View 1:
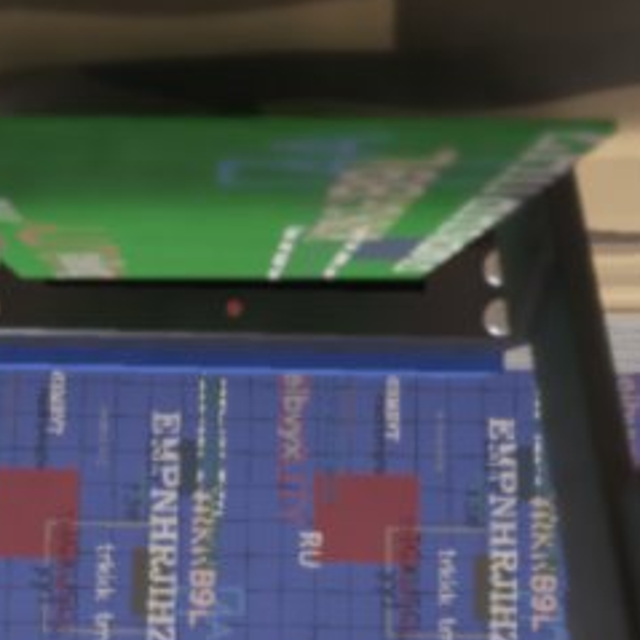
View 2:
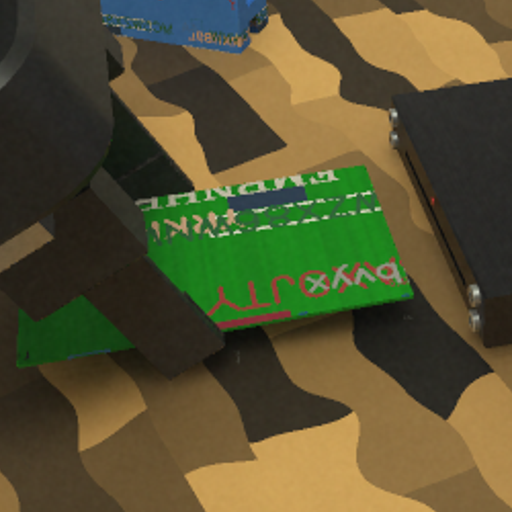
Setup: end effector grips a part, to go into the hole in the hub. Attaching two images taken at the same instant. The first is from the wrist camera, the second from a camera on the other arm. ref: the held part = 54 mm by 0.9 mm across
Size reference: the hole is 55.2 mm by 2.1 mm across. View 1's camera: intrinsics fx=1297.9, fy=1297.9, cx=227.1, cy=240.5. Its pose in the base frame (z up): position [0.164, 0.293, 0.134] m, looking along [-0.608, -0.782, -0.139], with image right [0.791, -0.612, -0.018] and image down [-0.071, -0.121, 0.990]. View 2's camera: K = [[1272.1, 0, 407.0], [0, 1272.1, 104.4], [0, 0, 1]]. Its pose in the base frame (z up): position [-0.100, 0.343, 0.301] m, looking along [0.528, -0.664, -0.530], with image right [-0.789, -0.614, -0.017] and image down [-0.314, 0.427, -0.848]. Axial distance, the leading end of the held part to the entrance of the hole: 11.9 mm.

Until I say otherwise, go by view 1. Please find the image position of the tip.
(220, 273)
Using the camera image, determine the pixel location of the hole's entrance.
(234, 281)
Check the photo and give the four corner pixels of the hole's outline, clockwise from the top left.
(45, 271), (423, 277), (423, 292), (45, 285)
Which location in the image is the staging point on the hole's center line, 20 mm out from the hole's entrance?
(235, 265)
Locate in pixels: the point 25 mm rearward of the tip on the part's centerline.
(223, 247)
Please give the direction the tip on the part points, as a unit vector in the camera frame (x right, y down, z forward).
[-0.02, 0.15, 0.99]
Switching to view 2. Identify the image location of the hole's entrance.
(433, 214)
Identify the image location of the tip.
(387, 226)
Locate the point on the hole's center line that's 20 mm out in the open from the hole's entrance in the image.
(353, 227)
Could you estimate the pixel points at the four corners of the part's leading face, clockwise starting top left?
(366, 167), (412, 291), (412, 294), (366, 170)
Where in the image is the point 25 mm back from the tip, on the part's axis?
(284, 243)
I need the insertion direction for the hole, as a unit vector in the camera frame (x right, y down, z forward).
[0.97, -0.14, 0.20]
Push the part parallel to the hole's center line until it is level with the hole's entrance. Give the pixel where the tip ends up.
(435, 218)
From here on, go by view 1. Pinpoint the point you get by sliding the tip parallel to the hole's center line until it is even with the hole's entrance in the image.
(220, 283)
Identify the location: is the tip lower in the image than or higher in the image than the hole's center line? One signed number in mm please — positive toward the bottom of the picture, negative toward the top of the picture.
0.2
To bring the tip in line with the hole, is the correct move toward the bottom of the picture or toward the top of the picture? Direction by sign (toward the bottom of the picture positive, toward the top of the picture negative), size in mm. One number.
-0.2
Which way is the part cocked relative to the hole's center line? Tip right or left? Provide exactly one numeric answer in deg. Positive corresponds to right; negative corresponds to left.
-1
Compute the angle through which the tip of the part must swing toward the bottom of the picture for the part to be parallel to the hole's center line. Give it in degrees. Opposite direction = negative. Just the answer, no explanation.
-1
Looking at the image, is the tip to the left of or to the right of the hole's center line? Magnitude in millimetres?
Left, 2.0 mm
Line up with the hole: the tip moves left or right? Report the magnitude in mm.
Right, 2.0 mm
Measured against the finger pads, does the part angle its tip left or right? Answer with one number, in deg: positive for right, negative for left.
-1
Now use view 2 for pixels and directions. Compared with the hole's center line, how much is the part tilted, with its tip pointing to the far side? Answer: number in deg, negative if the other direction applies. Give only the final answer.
-1
